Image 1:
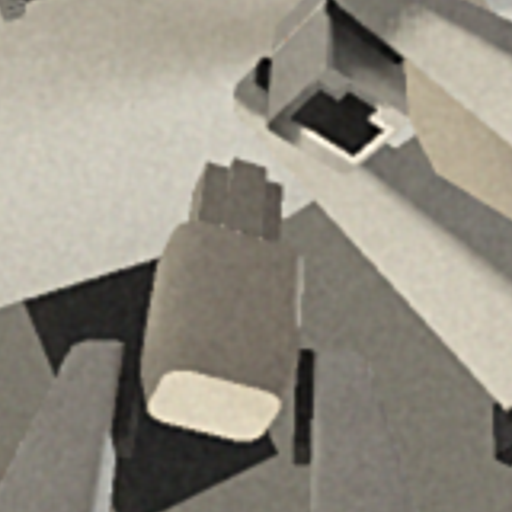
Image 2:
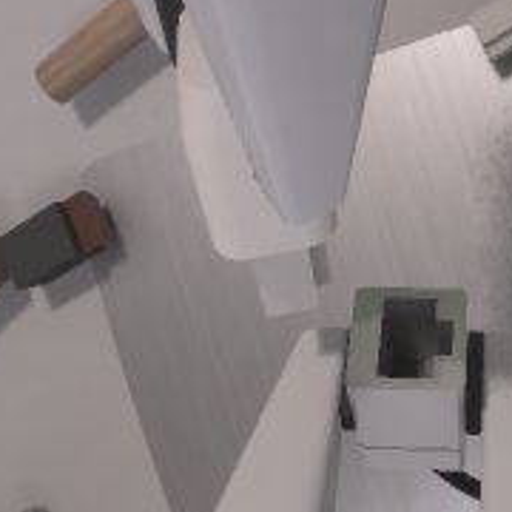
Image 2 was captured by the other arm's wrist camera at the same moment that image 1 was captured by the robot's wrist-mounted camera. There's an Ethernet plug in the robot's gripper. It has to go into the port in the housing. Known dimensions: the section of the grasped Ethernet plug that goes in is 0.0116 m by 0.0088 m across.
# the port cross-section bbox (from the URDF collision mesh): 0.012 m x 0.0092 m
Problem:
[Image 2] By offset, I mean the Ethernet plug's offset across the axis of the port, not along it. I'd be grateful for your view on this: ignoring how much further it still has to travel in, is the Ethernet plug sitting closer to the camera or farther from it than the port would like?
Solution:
farther
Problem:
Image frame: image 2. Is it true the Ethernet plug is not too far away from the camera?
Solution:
No
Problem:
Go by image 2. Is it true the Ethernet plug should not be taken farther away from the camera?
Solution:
Yes
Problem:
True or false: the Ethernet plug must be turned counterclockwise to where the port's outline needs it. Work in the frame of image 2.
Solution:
False
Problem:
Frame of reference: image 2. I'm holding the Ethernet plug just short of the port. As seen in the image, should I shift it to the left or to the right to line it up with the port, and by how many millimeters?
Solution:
To the right, 14 mm
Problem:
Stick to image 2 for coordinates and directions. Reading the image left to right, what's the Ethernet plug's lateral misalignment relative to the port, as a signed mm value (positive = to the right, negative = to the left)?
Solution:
-14 mm
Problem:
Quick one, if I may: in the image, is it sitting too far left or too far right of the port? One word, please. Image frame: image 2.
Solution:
left
